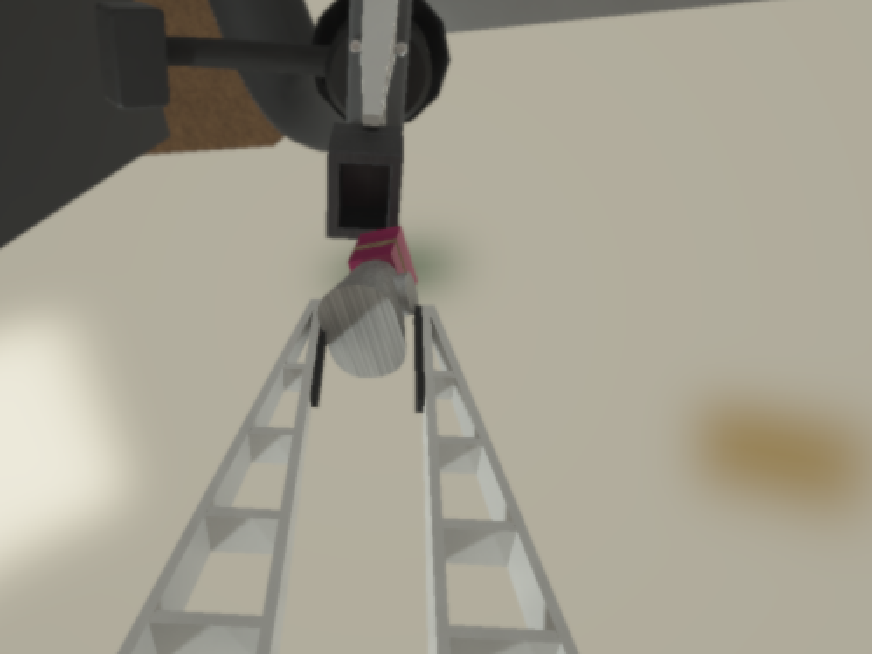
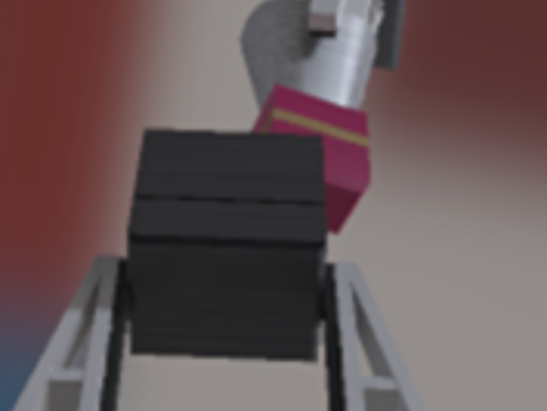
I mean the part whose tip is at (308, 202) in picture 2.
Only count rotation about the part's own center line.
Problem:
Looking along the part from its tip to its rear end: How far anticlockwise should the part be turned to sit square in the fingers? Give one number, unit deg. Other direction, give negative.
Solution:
19
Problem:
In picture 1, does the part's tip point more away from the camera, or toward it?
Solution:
away
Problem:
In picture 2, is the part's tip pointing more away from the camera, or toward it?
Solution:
toward
